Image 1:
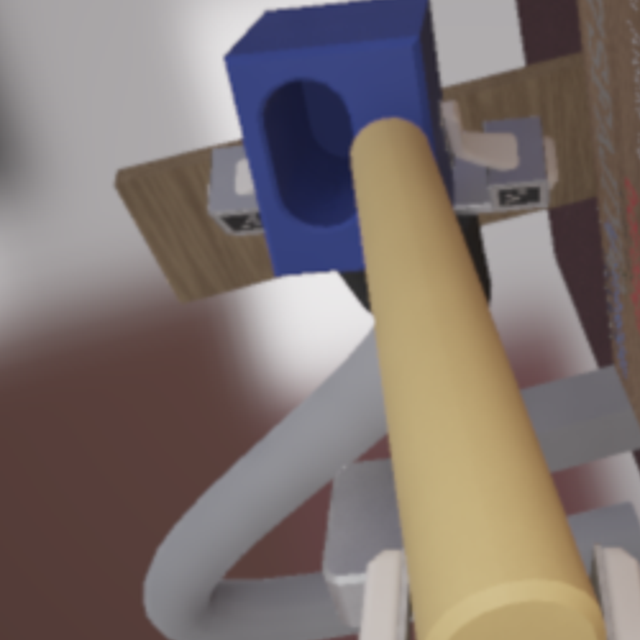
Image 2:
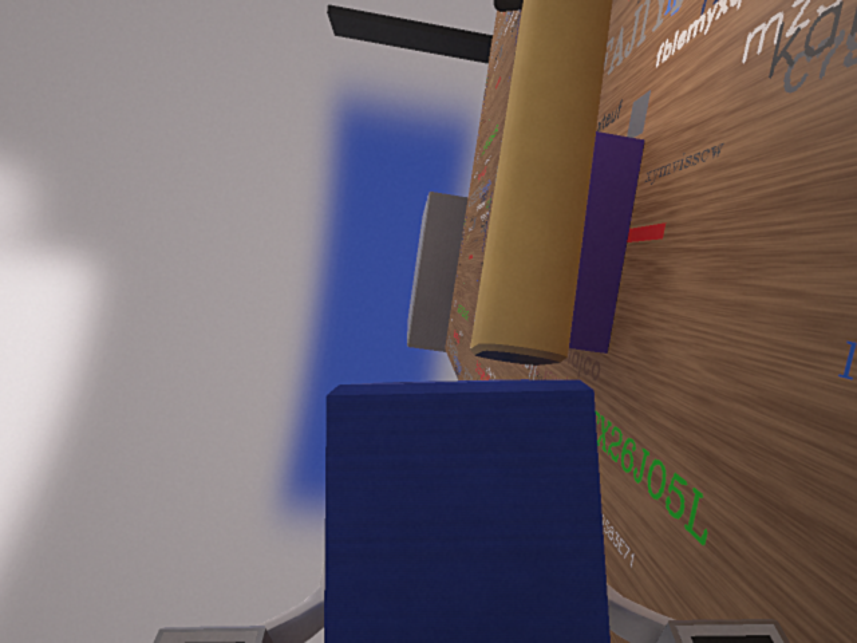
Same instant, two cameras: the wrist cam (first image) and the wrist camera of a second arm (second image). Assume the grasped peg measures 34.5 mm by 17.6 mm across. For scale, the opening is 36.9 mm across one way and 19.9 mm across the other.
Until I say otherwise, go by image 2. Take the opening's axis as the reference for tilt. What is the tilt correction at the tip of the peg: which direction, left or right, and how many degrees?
Right, 10°
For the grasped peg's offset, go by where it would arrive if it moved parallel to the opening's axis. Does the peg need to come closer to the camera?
No.
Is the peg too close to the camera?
Yes.
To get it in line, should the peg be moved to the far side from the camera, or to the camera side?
To the far side from the camera, 6 mm.
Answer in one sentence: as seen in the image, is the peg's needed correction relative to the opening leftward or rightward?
Its needed correction is leftward.
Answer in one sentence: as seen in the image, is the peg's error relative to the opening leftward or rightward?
Its error is rightward.
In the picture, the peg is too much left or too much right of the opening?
Too much right
